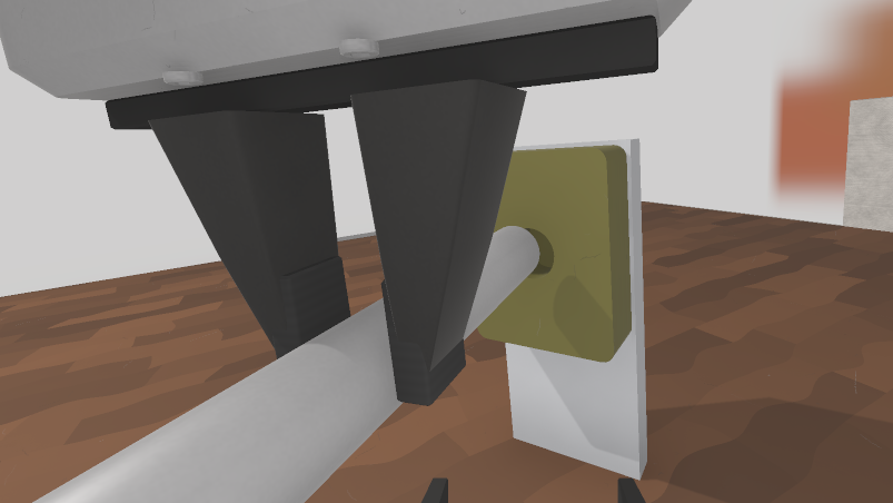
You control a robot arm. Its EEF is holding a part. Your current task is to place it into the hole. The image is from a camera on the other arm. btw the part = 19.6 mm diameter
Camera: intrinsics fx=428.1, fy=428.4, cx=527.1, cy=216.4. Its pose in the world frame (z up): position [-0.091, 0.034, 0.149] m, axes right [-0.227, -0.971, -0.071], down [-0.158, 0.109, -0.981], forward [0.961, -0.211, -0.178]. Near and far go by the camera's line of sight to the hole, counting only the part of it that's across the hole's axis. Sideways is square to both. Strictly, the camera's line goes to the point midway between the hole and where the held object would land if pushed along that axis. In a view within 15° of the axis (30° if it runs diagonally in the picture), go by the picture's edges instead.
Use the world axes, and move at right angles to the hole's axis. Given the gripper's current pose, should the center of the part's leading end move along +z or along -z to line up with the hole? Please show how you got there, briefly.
Move down in the image ≈ 3.5 mm, along [-0.31, -0.33, -0.89]
Move farther from the camera ≈ -0.3 mm, along [0.61, 0.65, -0.46]
z: 3.5 × -0.89 + -0.3 × -0.46 = -3.0 mm
Answer: -z
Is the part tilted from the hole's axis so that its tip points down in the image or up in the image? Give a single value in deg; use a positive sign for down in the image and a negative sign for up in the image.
-5
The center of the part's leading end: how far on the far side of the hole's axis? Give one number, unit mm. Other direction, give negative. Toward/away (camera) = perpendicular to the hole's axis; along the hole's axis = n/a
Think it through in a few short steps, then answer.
Tip at (514, 251), hole at (530, 253)
Gap along the axis ≈ 8.6 mm
Pushed straight in, it lands at (525, 245)
Its miss has a component of 0.6 px farther from the camera
Scale that way ≈ 2.16 px/mm
Offset = 0.6 / 2.16 = 0.3 mm
Answer: 0.3
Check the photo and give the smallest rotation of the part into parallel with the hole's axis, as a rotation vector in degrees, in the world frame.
[0, 0, -11]
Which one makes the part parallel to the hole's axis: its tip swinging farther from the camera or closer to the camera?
closer
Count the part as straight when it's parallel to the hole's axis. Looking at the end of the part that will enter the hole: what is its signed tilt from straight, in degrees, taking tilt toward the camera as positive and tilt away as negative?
-10°
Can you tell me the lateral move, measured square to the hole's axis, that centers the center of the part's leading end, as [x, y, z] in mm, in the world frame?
[-1.3, -1.4, -3.0]
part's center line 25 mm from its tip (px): (486, 273)
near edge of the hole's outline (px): (550, 243)
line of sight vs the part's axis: 26°
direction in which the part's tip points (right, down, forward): [0.32, -0.19, 0.93]
